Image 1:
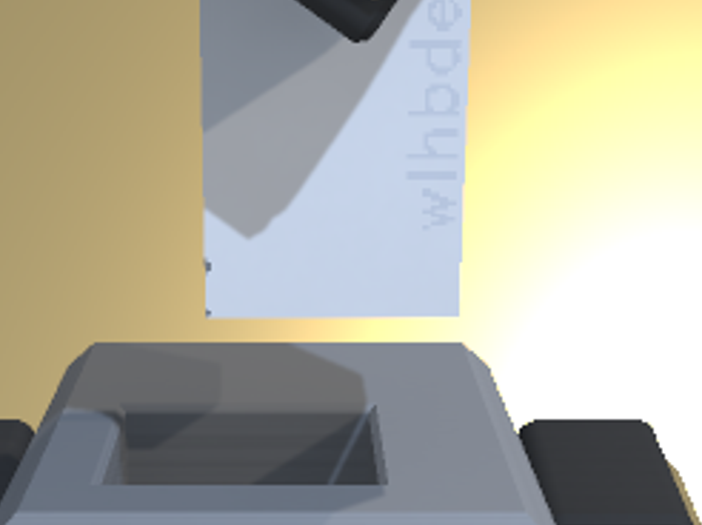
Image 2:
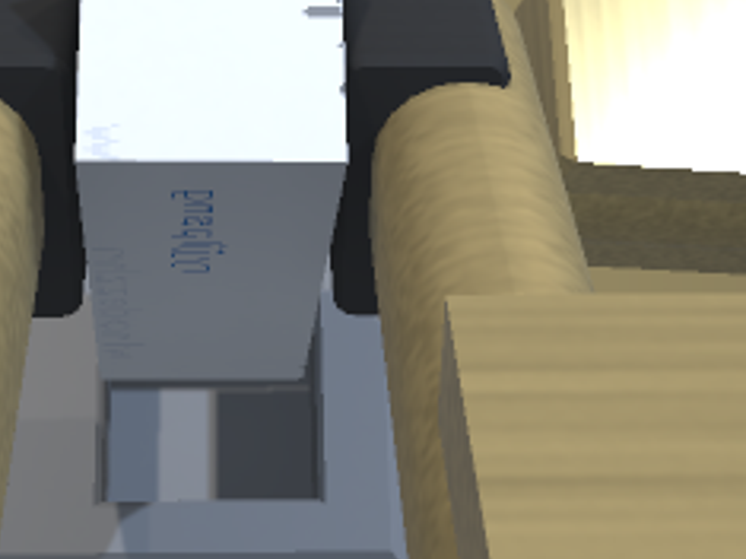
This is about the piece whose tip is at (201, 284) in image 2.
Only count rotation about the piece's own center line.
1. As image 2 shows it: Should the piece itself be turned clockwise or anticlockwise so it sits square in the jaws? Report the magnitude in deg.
0°
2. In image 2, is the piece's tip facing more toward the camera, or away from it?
Away
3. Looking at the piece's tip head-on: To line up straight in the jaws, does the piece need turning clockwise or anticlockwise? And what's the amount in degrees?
0°
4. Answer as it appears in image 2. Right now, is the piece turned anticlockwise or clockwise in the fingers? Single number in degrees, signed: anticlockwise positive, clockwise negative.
0
